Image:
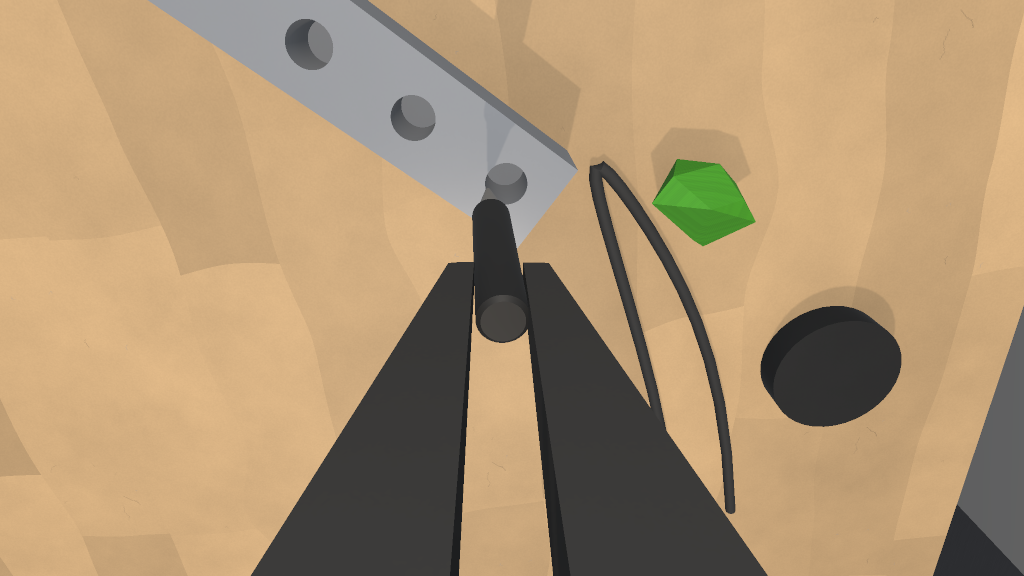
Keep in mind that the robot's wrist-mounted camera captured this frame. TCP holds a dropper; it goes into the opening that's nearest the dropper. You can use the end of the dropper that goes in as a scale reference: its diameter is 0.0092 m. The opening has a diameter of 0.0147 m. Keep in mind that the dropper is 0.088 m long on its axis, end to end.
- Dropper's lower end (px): (488, 190)
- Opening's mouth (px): (506, 184)
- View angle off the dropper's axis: 17°
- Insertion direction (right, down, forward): [-0.03, -0.44, 0.90]
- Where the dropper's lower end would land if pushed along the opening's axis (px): (488, 185)
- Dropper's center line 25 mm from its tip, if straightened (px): (487, 214)
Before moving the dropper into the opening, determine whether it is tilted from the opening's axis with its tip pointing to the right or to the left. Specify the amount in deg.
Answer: Left, 2°
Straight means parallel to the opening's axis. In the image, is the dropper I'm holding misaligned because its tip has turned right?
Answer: No
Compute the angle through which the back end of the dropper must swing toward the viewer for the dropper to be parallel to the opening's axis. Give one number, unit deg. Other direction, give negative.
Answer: 1
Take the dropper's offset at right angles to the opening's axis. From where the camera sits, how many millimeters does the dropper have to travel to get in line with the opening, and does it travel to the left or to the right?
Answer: 6.3 mm, to the right
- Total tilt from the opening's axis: 3°
